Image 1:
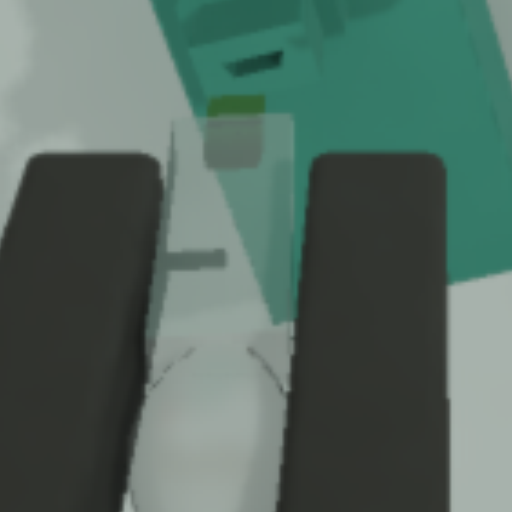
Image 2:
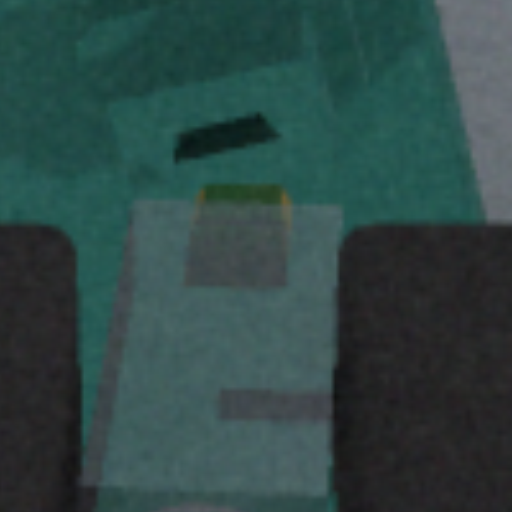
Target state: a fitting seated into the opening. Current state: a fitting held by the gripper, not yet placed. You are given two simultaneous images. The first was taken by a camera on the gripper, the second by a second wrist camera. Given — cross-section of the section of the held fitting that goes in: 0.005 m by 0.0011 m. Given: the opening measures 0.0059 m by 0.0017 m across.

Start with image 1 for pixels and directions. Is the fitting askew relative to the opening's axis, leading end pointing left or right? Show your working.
Leading end at [237, 100]
30 mm back along its center line: [217, 377]
If it were straight, that would be at [194, 389]
The difference has a component of 21.3 px right
At about 14.23 px/mm, that's 21.3 / 14.23 = 1.5 mm
Its back end leans asin(1.5 / 30) = 3° that way, so its leading end points left
=> left

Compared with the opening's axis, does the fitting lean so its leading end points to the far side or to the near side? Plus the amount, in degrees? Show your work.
If it were straight, the fitting would be seen about 39° from end-on
It's seen about 37° from end-on
Its back end leans 39 - 37 = 2° to the near side, so its leading end points to the far side
=> far side, 2°

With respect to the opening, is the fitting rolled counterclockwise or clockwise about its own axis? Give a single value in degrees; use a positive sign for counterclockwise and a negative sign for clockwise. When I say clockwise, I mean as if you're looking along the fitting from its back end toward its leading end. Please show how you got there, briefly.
Across its leading end, its midline runs from [209, 101] to [264, 98]
Matched to the opening, that would run from [210, 107] to [263, 92]
So it's rolled about 15° clockwise
=> -15

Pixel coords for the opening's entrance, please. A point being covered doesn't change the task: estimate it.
[255, 64]

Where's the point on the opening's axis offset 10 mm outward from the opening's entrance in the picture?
[244, 141]

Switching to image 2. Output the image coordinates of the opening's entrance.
[223, 137]

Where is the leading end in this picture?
[243, 193]

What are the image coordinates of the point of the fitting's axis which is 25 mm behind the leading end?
[209, 486]

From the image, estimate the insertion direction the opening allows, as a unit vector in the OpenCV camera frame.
[0.01, -0.55, 0.83]

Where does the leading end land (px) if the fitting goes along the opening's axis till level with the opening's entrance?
[243, 145]

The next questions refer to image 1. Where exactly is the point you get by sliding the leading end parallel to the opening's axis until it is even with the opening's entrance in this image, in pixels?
[243, 60]
